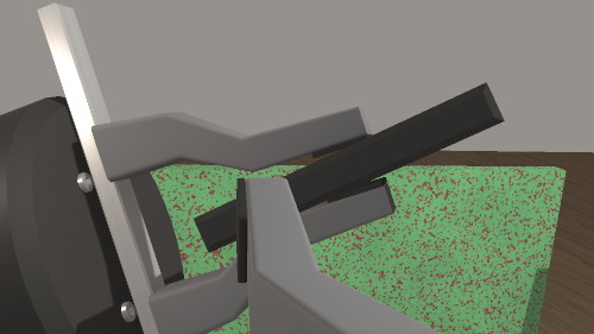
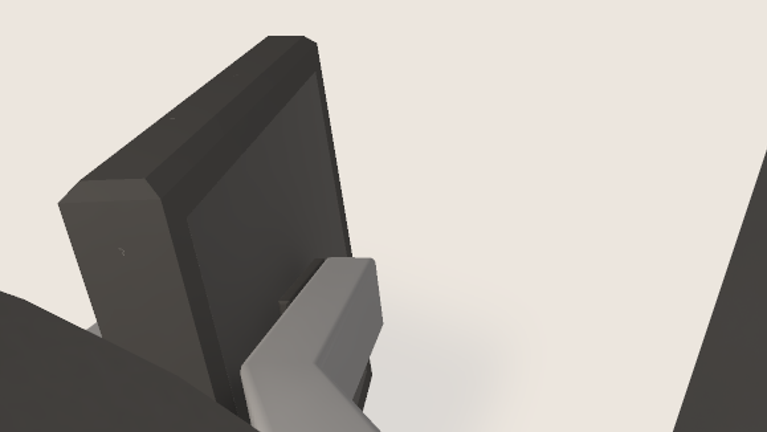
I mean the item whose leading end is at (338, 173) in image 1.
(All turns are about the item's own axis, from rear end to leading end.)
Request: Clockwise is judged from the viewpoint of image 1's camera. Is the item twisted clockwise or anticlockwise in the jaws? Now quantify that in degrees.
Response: 6.7 deg anticlockwise

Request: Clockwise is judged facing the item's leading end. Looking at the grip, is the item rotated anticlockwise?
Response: Yes
